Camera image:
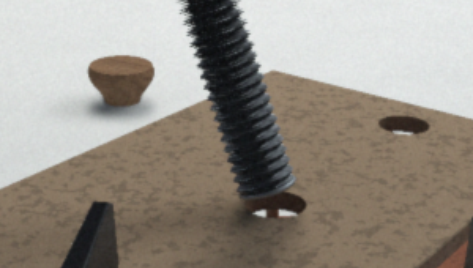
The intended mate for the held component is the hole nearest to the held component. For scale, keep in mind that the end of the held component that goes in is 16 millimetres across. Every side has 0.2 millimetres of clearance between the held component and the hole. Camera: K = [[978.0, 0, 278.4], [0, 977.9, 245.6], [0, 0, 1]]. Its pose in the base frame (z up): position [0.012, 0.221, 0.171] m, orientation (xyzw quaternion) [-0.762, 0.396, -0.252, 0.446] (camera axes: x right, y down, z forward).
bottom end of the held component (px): (268, 190)
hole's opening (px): (275, 204)
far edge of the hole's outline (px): (276, 190)
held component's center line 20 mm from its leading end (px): (244, 117)
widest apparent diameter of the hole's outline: 62 px
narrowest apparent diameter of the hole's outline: 27 px
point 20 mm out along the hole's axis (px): (278, 133)
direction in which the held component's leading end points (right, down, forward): [0.29, 0.91, 0.31]
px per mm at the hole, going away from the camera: 1.7
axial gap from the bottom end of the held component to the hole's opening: 4.6 mm
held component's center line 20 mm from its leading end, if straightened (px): (270, 117)
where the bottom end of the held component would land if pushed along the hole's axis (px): (267, 206)

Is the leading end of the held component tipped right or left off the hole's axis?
right

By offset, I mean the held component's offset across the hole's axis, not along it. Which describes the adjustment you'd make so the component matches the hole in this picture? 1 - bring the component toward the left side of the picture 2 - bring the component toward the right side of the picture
2

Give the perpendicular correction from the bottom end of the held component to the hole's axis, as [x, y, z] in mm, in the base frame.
[2.4, -1.0, 0.0]

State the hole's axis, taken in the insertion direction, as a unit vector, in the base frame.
[0.00, 0.00, -1.00]

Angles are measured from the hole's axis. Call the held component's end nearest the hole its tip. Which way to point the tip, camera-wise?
Away from the camera.

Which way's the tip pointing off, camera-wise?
Toward the camera.
